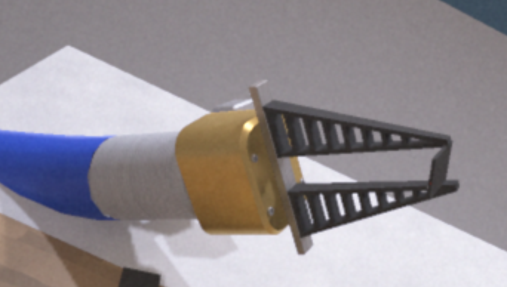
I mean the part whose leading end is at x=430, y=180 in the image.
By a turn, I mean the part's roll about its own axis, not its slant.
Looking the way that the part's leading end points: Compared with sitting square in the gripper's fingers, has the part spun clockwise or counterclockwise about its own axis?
Counterclockwise

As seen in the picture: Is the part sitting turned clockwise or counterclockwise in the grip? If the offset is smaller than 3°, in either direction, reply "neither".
Clockwise

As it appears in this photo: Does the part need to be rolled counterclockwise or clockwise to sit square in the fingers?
Counterclockwise
